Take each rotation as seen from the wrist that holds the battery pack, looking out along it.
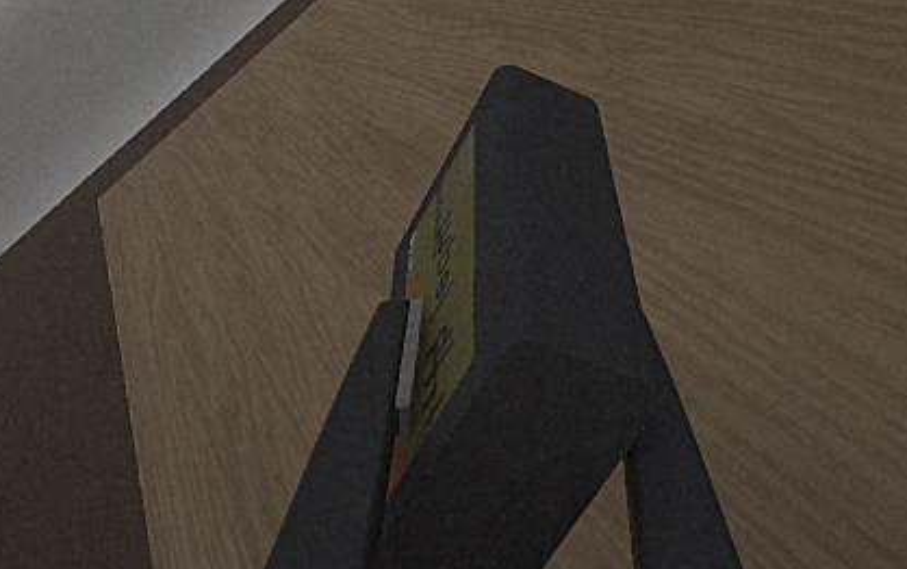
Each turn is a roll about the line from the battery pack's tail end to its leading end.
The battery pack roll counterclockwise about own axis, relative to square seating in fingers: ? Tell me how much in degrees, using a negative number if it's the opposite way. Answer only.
-25
